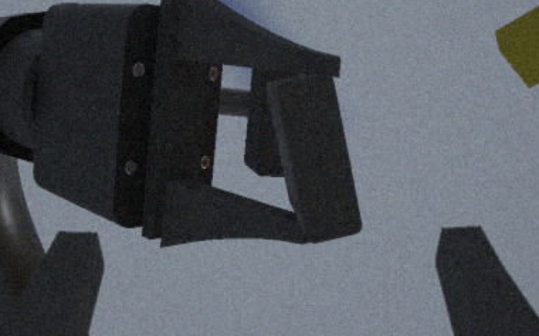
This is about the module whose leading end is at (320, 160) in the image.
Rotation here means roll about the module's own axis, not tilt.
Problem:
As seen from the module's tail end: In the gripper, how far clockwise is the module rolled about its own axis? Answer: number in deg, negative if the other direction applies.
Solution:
17
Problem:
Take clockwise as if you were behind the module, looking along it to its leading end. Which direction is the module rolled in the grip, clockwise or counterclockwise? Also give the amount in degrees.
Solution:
Clockwise, 17°
